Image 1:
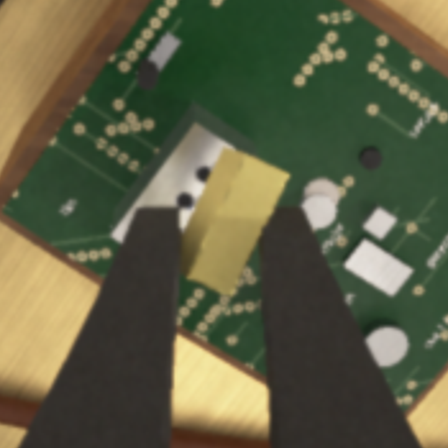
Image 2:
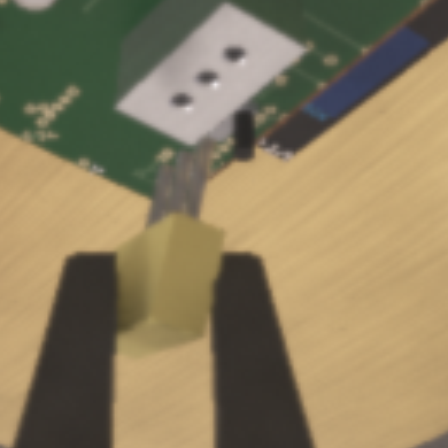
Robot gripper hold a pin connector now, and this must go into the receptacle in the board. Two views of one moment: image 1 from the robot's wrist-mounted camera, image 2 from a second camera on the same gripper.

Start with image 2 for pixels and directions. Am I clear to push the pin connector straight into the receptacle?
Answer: Not yet. Swing the pin connector's tail end 10° right and 13° closer to the camera, pivoting on its tip. Roll it 8° clockwise, as seen from its tail end. Move the pin connector 2.2 mm right and 3.4 mm closer to the camera. Then slide it straight in.

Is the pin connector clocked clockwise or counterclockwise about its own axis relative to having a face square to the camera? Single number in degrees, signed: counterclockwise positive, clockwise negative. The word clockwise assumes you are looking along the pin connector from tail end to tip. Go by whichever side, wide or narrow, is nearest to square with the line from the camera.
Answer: -22

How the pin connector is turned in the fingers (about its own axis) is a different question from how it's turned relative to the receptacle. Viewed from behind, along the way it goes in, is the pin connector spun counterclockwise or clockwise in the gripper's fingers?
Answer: clockwise
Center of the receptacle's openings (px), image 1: (184, 201)
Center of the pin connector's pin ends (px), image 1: (201, 201)
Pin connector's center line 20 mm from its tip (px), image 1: (233, 223)
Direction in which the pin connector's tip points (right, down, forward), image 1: [-0.21, 0.09, 0.97]
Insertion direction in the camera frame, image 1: [-0.04, -0.13, 0.99]
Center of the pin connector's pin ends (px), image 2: (186, 154)
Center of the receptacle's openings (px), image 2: (207, 79)
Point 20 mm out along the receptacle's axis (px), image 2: (205, 218)
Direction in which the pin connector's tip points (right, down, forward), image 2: [0.21, -0.80, 0.57]
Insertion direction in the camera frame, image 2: [0.04, -0.66, 0.75]
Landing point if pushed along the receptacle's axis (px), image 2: (188, 98)
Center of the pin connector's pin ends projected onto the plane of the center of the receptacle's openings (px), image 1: (199, 180)

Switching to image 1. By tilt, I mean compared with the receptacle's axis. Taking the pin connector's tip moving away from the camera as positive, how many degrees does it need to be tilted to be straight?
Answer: -13°

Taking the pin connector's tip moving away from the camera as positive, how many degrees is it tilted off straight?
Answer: 13°

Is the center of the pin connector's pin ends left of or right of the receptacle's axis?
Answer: Right

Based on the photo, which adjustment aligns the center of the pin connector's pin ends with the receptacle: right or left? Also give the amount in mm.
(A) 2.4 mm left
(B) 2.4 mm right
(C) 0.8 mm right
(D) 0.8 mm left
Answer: A
